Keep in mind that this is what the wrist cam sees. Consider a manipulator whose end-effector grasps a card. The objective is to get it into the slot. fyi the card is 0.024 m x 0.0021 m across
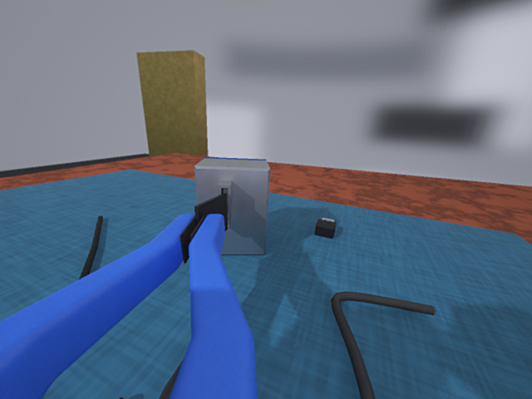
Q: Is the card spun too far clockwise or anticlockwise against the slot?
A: anticlockwise

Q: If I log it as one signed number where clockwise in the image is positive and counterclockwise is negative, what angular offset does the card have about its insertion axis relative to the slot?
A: -3°

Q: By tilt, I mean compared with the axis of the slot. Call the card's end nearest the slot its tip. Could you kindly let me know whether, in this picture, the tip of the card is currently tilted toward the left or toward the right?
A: The tip is tilted toward the right.

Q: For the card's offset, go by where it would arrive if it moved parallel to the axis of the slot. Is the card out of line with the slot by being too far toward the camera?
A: No

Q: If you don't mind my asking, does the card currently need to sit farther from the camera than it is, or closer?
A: closer

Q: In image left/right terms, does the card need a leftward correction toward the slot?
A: Yes

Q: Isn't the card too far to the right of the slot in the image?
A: Yes

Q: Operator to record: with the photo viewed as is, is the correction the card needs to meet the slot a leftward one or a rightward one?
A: Leftward
